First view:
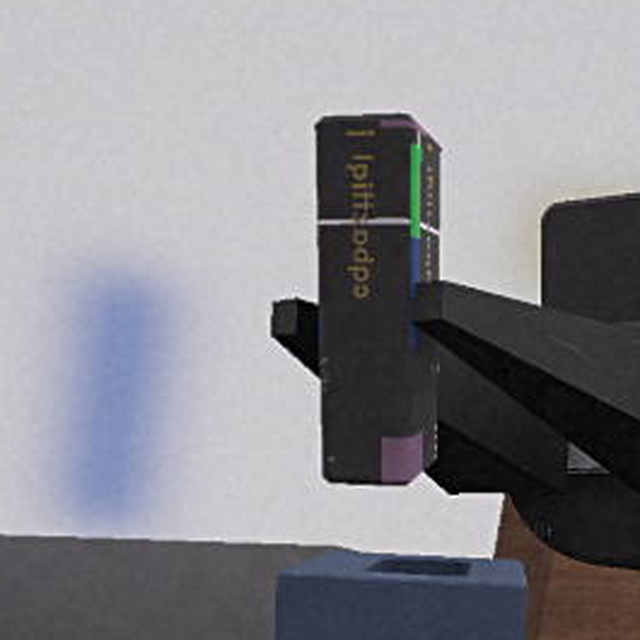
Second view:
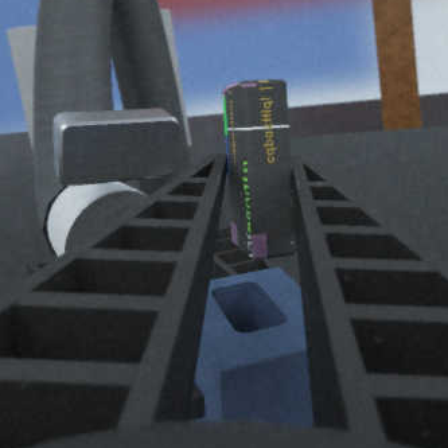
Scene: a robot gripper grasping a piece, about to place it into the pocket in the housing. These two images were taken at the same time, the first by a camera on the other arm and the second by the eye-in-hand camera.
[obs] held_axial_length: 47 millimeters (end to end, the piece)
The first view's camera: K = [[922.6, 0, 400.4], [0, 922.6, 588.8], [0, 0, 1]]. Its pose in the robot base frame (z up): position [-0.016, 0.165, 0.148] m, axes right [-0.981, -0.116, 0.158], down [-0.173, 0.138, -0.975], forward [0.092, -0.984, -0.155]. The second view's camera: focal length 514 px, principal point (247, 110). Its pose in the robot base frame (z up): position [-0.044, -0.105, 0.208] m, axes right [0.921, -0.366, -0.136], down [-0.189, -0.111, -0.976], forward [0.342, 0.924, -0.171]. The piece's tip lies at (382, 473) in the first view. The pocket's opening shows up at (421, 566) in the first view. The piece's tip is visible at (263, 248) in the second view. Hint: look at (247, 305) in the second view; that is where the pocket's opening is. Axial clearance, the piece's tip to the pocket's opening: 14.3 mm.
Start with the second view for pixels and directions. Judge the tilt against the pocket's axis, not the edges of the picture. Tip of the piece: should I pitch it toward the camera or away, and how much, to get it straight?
Away, 10°
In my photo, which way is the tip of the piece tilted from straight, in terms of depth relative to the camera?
Toward the camera
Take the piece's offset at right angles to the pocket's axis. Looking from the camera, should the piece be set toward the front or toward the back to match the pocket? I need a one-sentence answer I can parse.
It should be set toward the front.
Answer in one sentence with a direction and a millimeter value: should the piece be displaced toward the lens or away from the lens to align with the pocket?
It should be displaced 5.3 mm toward the lens.
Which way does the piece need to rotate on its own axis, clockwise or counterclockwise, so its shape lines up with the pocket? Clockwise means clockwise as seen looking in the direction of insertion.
Counterclockwise
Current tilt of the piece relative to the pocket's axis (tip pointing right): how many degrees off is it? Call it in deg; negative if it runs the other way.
3
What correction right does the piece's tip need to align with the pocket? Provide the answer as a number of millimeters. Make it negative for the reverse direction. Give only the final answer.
-4.7
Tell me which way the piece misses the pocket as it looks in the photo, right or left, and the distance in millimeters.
Right, 4.7 millimeters
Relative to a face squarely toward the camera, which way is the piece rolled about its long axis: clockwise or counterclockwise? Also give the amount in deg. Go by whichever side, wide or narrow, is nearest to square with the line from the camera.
Counterclockwise, 17°
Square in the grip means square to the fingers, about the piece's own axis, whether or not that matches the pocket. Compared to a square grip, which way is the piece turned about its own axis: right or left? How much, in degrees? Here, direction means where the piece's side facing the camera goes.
Right, 17°
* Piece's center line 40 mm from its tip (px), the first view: (382, 187)
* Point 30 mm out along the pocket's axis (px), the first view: (430, 370)
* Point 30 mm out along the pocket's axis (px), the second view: (245, 201)
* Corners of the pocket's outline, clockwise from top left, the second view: (208, 289), (255, 280), (291, 322), (237, 335)
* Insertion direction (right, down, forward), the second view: [0.02, 0.99, 0.15]
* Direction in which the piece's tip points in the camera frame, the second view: [0.07, 1.00, -0.02]
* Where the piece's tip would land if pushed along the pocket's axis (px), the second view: (263, 295)
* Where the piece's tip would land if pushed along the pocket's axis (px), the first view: (378, 566)
